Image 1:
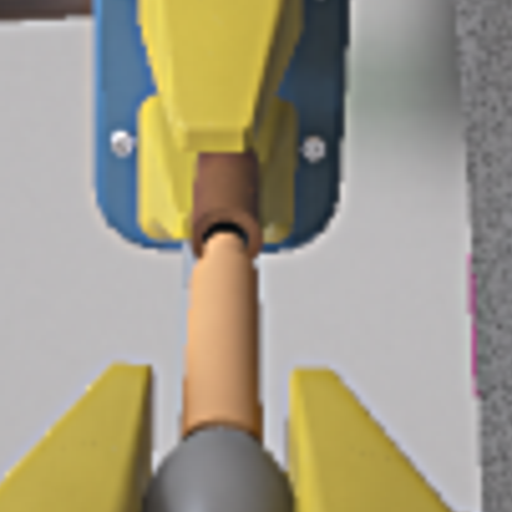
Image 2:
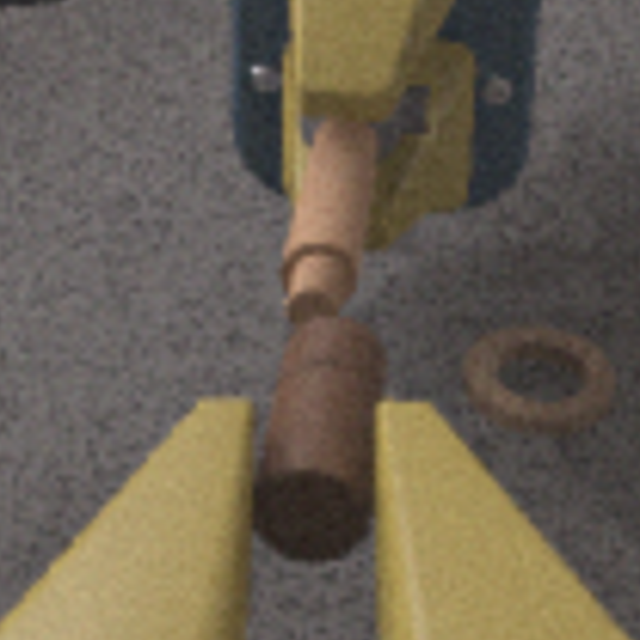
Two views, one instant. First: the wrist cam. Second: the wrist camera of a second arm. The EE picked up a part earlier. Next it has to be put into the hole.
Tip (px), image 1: [225, 251]
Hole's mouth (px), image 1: [225, 240]
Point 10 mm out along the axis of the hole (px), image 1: [224, 278]
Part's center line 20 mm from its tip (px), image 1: [223, 337]
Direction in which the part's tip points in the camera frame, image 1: [0.01, -0.43, 0.90]
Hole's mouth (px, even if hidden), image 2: [335, 360]
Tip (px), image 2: [312, 311]
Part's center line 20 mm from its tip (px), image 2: [330, 220]
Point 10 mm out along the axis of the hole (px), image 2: [344, 306]
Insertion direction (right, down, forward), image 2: [-0.11, 0.43, -0.89]
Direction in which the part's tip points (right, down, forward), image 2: [-0.11, 0.43, -0.89]
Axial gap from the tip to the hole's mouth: 8.8 mm
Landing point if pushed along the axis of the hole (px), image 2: [302, 358]
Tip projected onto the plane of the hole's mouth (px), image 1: [226, 219]
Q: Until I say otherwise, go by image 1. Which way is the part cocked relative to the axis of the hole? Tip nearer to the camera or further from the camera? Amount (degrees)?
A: 0 degrees
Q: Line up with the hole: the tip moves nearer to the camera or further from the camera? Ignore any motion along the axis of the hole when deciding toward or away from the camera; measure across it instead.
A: Further
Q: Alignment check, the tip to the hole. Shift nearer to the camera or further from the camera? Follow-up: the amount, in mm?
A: 3.1 mm further
